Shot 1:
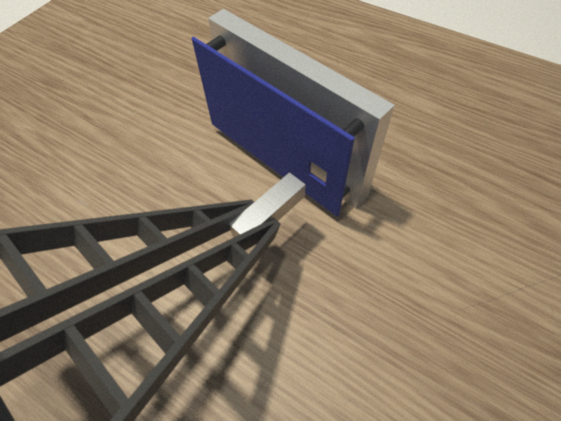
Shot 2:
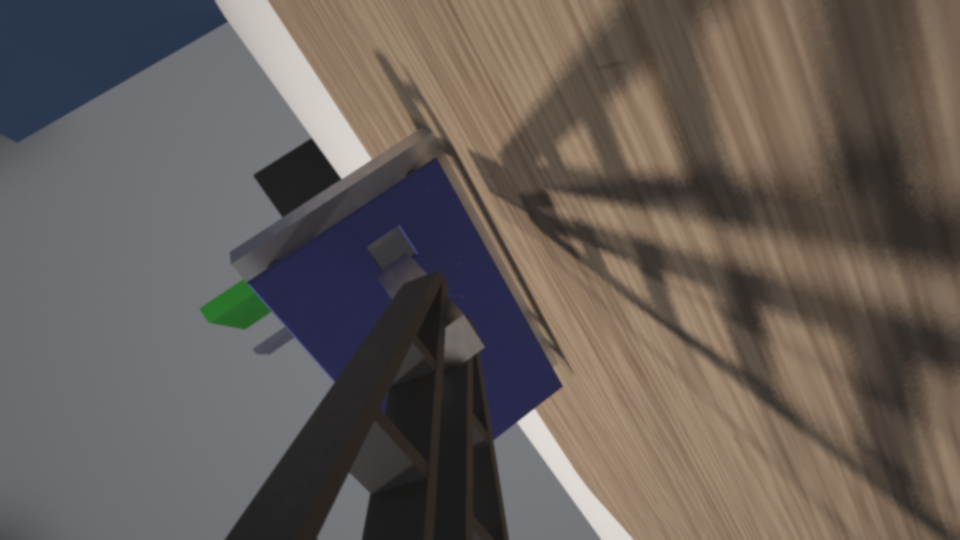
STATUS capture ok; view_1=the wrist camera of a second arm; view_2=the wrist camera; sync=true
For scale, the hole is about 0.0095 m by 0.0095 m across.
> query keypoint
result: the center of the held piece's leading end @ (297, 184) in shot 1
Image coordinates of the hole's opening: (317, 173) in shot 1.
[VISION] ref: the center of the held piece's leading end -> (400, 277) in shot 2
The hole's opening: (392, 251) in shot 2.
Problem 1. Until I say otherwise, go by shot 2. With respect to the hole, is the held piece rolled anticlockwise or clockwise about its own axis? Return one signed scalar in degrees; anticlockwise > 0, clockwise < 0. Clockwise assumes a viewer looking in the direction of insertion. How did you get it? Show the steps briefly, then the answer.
Across its leading end, its midline runs from (384, 288) to (416, 266)
Matched to the hole, that would run from (384, 288) to (416, 266)
So it's rolled about 0°
So: 0
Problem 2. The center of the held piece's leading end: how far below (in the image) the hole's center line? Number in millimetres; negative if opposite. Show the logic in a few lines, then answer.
Leading end at (400, 277), hole at (392, 251)
Gap along the axis ≈ 11.7 mm
Pushed straight in, it lands at (387, 260)
Its miss has a component of 8.4 px toward the bottom of the picture
Scale that way ≈ 3.72 px/mm
Offset = 8.4 / 3.72 = 2.3 mm
So: 2.3
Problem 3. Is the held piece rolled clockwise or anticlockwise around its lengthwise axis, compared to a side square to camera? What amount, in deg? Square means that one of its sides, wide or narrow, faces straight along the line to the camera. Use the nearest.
Clockwise, 3°
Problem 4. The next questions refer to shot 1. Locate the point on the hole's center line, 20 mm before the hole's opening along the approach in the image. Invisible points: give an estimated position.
(285, 202)
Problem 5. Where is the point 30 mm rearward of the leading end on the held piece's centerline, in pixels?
(245, 230)
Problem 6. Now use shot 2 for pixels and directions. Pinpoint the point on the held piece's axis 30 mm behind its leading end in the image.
(447, 336)
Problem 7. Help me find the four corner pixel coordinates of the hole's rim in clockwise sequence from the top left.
(366, 247), (398, 226), (417, 255), (386, 276)
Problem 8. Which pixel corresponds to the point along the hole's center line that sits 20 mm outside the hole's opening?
(417, 280)
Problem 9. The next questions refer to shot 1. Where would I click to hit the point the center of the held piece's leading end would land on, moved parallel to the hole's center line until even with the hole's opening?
(315, 168)
